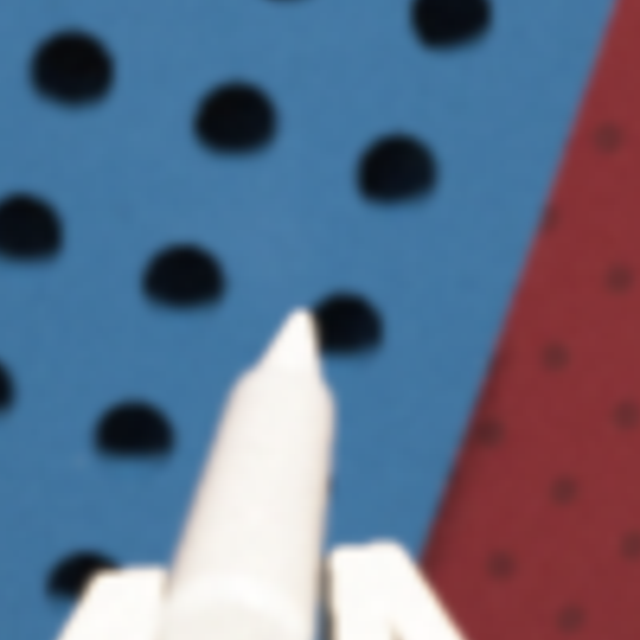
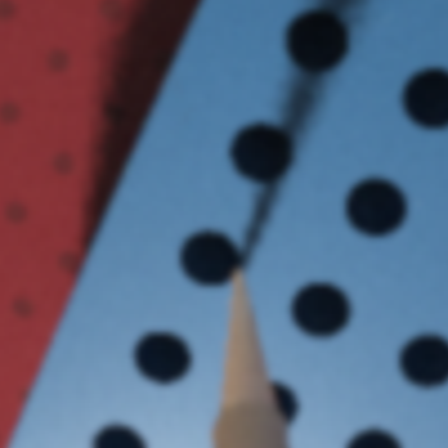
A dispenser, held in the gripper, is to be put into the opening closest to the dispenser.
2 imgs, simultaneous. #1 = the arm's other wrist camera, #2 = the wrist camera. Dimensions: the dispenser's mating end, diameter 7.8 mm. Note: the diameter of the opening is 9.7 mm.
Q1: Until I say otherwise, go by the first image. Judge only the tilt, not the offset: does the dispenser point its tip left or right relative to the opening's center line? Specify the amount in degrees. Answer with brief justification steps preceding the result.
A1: Tip at (301, 318)
50 mm back along its center line: (278, 424)
If it were straight, that would be at (357, 442)
The difference has a component of 78.9 px left
At about 11.34 px/mm, that's 78.9 / 11.34 = 7.0 mm
Its back end leans asin(7.0 / 50) = 8° that way, so its tip points right
=> 8° right
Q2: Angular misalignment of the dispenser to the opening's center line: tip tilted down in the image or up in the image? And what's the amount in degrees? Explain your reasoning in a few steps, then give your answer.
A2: Tip at (301, 318)
50 mm back along its center line: (278, 424)
If it were straight, that would be at (357, 442)
The difference has a component of 18.0 px up in the image
At about 10.96 px/mm, that's 18.0 / 10.96 = 1.6 mm
Its back end leans asin(1.6 / 50) = 2° that way, so its tip points down in the image
=> 2° down
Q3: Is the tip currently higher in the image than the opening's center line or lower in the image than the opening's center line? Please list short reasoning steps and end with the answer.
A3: Tip at (301, 318), opening at (343, 333)
Gap along the axis ≈ 0.3 mm
Pushed straight in, it lands at (301, 318)
Its miss has a component of 15.6 px up in the image
Scale that way ≈ 8.56 px/mm
Offset = 15.6 / 8.56 = 1.8 mm
=> higher
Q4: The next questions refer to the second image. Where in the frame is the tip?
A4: (239, 274)
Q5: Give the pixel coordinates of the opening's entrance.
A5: (209, 258)
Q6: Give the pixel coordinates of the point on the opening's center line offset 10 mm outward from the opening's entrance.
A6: (201, 283)
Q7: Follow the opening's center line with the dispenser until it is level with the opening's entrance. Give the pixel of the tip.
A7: (239, 274)
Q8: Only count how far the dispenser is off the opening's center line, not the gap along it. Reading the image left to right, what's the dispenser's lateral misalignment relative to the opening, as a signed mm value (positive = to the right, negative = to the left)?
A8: +5.1 mm
